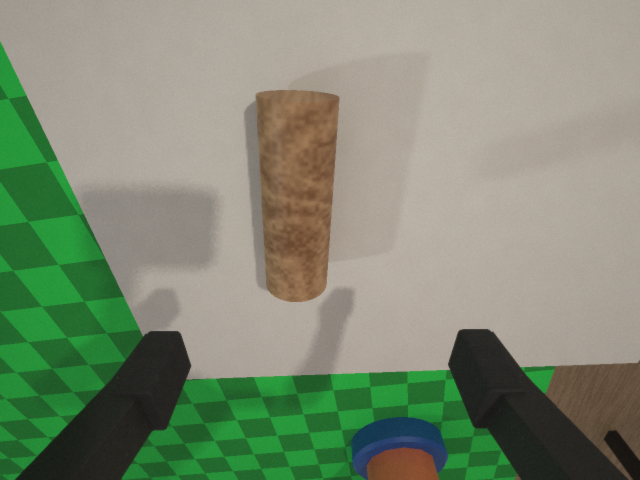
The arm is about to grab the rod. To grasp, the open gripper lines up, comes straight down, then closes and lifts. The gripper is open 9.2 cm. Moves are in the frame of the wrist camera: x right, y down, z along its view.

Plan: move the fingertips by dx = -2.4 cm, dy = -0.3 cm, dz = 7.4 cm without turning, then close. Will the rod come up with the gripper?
No

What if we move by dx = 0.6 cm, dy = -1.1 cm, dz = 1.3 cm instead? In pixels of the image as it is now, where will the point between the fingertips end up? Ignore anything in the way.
(335, 309)

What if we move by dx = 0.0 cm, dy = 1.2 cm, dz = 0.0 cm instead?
(319, 383)
